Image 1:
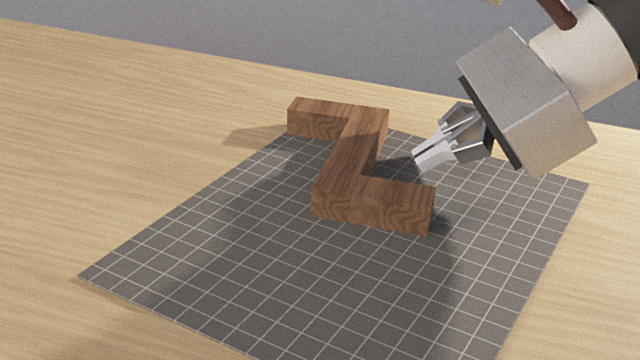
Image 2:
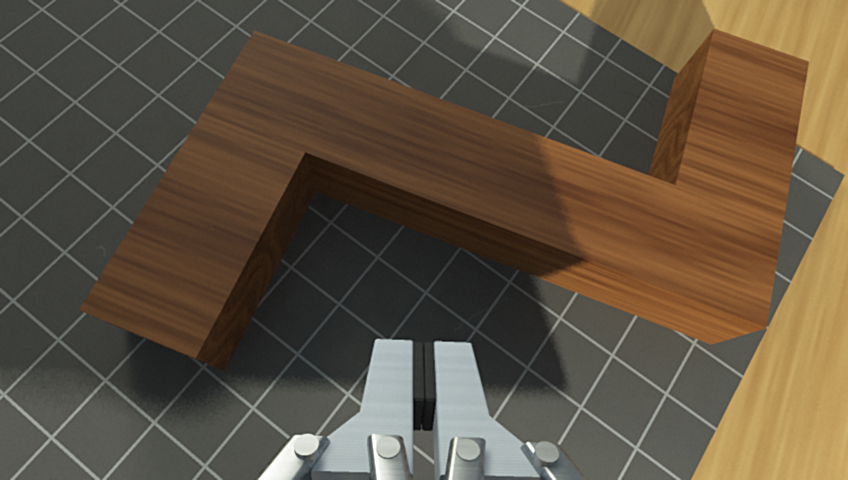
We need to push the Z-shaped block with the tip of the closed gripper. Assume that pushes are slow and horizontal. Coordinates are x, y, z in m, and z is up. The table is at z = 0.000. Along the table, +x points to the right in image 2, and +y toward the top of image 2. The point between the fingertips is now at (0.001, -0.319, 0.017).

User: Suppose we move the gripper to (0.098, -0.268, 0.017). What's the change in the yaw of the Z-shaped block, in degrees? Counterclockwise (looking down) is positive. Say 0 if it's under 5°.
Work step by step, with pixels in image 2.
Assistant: The push goes from (422, 357) to (759, 180).
In image 2, it goes mostly right.
The center of mass is at (485, 188). Projected to the push's height, it's at (488, 181).
The push's line passes below the center of mass.
Pushing right, below the center of mass, turns it counterclockwise.
Answer: 21

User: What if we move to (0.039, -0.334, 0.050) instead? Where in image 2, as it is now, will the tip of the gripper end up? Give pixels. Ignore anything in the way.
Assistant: (639, 413)

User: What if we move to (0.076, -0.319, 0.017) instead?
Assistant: (718, 360)

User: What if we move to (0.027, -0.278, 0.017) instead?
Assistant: (514, 204)

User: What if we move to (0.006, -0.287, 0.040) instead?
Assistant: (448, 197)

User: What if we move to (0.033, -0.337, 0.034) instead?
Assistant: (579, 433)

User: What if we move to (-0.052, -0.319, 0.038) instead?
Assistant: (162, 339)
